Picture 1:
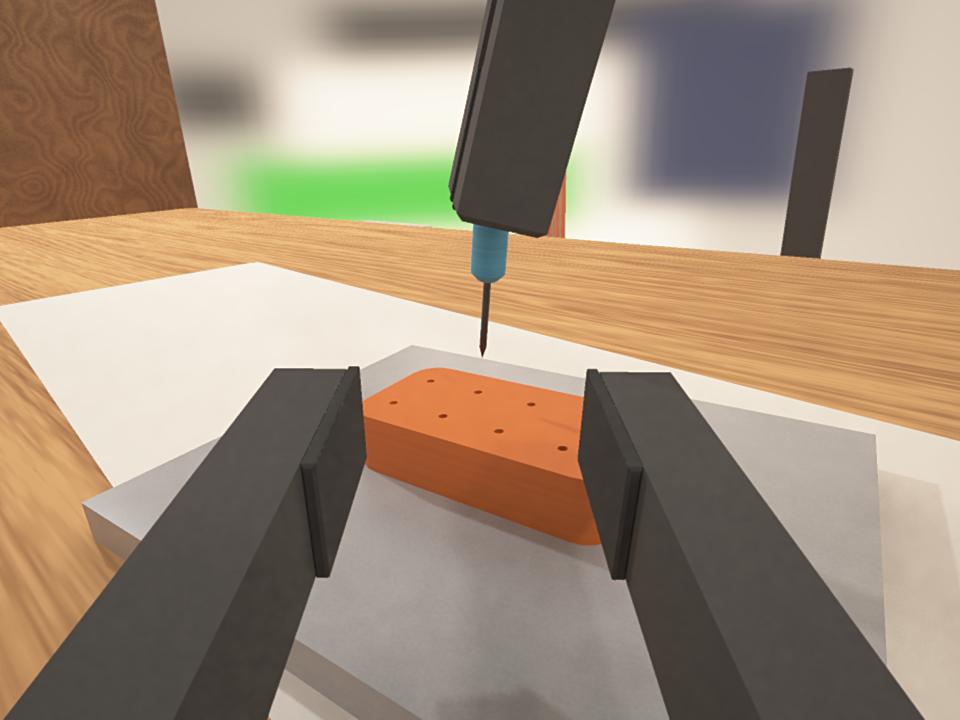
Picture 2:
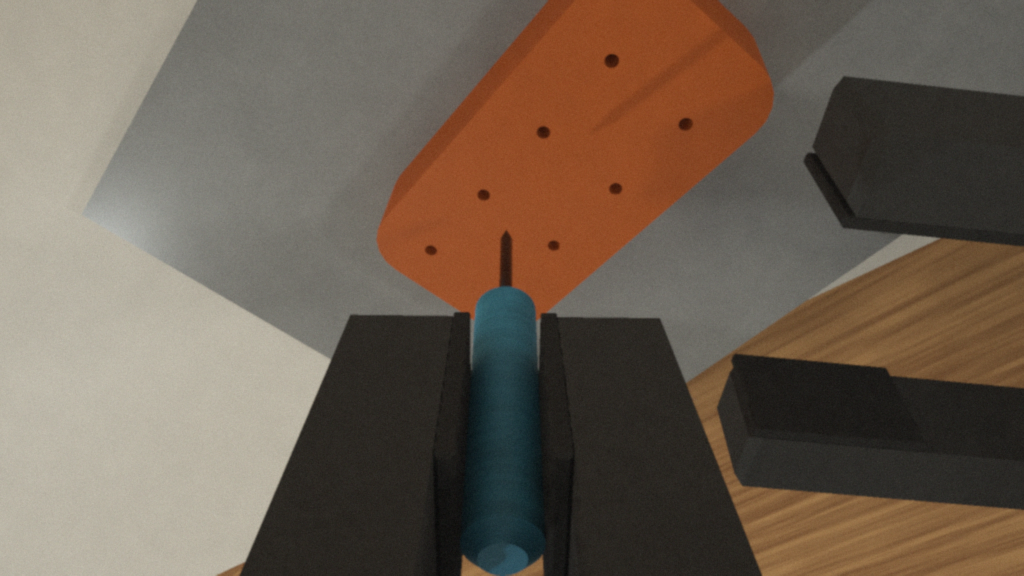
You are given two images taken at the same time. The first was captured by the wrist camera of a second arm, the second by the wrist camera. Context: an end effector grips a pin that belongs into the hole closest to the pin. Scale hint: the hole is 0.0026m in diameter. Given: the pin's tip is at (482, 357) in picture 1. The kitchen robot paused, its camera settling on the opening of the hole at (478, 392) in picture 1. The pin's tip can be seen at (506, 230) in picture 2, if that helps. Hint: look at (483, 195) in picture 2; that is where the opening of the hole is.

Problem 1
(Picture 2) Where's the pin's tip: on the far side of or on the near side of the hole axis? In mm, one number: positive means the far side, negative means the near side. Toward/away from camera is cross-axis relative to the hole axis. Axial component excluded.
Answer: -2.0
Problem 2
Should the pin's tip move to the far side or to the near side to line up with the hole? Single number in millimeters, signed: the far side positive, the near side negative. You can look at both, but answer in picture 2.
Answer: 2.0
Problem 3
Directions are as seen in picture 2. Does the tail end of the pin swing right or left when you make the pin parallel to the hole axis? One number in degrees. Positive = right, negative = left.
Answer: -4
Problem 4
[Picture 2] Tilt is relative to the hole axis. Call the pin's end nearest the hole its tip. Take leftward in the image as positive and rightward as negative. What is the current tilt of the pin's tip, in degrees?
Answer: 4°
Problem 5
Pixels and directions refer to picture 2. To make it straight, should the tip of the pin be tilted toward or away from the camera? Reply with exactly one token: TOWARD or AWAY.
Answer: TOWARD
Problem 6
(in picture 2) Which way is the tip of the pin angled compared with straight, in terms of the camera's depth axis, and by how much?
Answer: Away from the camera, 6°
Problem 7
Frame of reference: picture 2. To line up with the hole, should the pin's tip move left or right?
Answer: left
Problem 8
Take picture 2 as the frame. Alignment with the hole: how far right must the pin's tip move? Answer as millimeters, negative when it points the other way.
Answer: -5.5
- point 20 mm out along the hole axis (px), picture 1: (475, 330)
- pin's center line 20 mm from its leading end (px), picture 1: (486, 292)
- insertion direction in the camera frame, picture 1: [0.04, 0.94, 0.34]
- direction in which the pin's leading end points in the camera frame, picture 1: [-0.06, 0.91, 0.41]
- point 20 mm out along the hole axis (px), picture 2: (471, 254)
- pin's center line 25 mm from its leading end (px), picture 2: (505, 309)
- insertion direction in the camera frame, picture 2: [0.08, -0.63, 0.77]
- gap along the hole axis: 13.6 mm
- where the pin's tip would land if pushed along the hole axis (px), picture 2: (512, 191)
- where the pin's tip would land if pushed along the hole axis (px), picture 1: (483, 399)
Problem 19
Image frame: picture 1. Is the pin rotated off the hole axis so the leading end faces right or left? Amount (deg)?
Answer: 5 degrees left
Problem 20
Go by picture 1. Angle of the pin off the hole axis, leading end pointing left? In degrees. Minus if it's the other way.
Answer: 5
